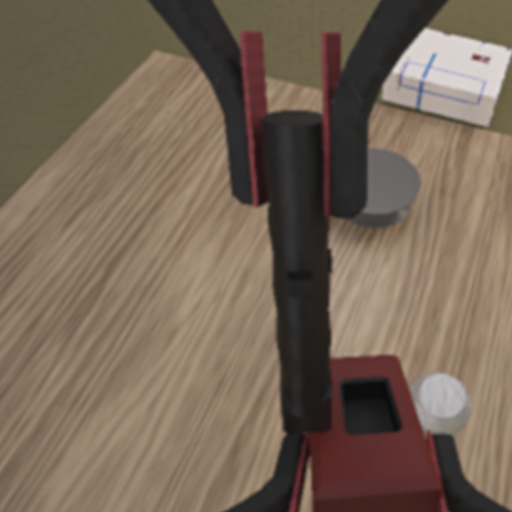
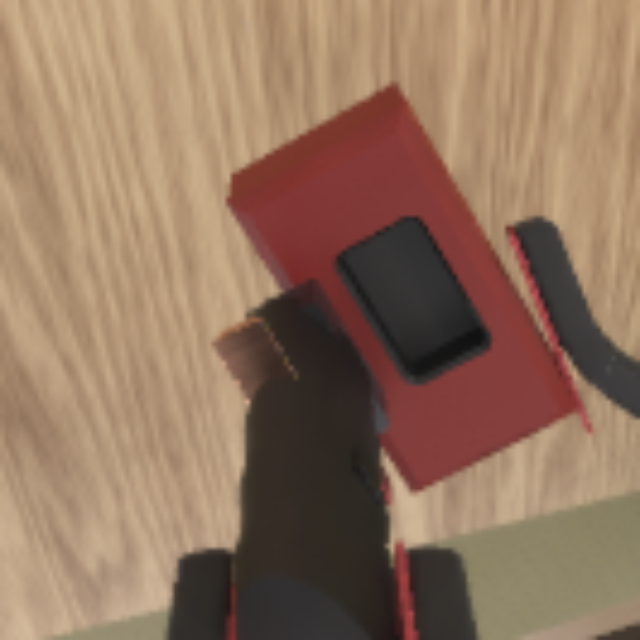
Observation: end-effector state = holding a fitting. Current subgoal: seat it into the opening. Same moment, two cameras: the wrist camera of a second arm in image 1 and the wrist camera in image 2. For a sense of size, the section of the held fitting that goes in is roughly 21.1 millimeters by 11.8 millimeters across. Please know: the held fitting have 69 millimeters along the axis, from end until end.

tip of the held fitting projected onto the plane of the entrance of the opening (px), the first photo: (307, 406)
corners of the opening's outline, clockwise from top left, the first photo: (341, 380), (385, 377), (400, 429), (348, 433)
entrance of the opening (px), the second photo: (413, 302)
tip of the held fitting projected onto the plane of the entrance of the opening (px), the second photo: (315, 352)
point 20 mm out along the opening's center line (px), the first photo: (370, 335)
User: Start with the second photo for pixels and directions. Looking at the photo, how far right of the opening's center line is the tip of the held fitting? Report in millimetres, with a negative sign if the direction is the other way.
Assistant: -14.3
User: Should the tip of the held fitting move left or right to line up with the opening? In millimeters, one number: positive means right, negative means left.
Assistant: 14.3
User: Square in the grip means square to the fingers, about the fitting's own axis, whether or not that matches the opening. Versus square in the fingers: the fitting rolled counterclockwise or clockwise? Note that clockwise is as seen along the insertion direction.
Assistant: counterclockwise
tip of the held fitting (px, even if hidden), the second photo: (315, 353)
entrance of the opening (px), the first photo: (368, 403)
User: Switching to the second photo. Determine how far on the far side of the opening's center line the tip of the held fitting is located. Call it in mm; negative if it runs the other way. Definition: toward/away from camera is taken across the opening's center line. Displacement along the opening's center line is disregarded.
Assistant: 6.2
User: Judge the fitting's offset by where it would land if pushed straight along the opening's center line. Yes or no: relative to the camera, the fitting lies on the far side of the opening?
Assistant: Yes
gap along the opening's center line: 0.2 mm
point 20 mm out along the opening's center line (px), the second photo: (425, 365)
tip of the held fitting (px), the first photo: (307, 406)
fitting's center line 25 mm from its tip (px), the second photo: (317, 440)
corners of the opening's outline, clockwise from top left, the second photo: (336, 260), (414, 218), (489, 343), (412, 383)
